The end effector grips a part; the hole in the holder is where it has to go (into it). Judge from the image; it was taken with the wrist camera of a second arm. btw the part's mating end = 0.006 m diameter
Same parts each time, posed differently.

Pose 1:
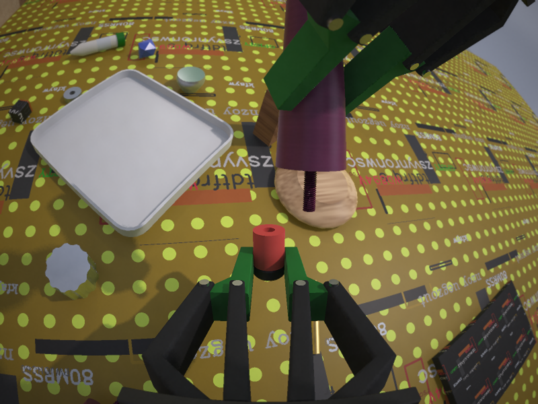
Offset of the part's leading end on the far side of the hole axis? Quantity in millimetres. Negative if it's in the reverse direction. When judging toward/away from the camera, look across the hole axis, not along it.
-23
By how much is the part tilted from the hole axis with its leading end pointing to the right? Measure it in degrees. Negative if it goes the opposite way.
-1
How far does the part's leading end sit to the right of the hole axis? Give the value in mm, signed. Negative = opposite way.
20

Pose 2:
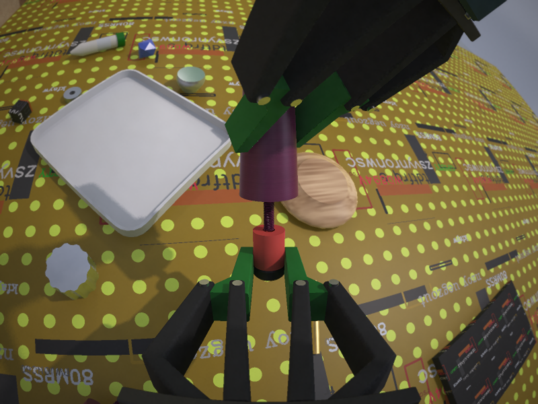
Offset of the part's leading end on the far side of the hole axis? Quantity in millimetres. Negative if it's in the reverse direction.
0
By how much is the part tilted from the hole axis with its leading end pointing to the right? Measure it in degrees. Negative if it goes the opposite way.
0
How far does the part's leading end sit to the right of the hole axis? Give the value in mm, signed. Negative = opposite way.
0

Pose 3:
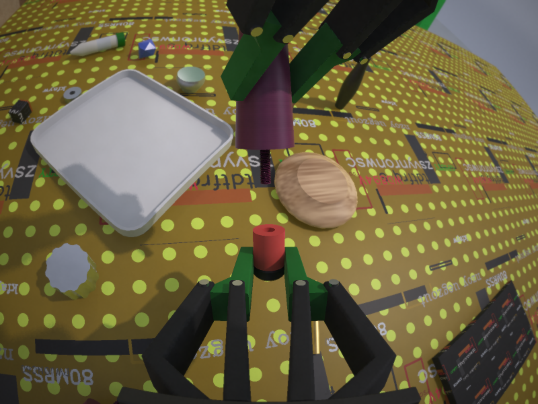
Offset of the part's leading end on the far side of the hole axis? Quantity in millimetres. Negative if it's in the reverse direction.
5
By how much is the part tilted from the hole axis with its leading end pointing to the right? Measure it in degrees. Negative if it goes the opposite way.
1
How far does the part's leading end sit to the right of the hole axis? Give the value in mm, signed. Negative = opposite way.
-2

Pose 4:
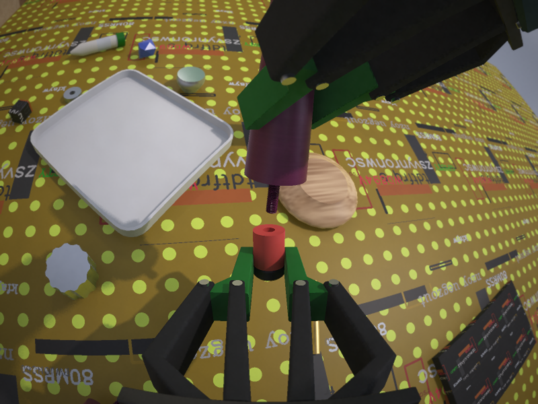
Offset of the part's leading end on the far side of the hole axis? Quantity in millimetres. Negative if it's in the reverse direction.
-5
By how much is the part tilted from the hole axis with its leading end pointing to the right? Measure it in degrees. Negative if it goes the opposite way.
-6
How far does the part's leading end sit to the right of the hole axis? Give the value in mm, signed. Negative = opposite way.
1

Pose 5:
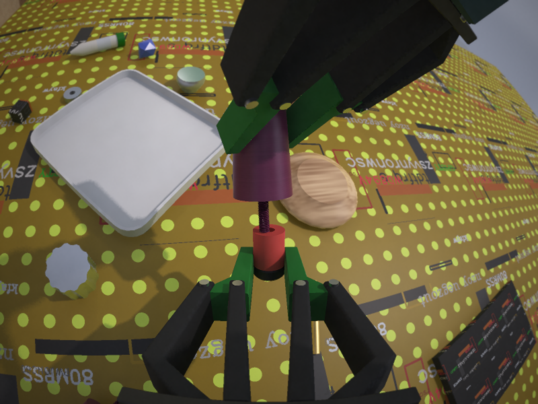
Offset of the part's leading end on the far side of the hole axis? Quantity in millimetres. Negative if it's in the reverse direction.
-3
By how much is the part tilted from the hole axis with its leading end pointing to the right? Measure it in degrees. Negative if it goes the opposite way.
2
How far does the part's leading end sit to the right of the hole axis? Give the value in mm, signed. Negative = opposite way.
-2

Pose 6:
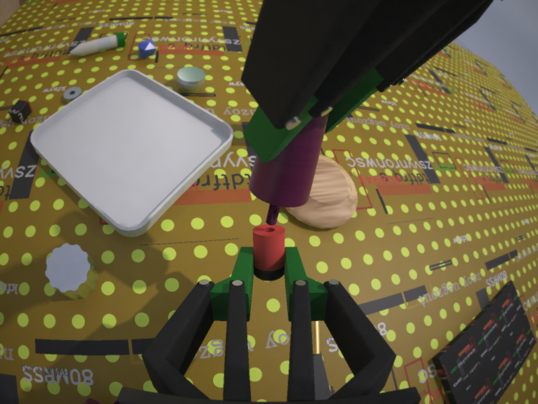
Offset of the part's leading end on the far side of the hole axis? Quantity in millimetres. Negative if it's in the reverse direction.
-1
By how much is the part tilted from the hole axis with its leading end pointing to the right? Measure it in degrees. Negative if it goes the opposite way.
-12
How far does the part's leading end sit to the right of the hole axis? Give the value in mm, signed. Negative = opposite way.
1
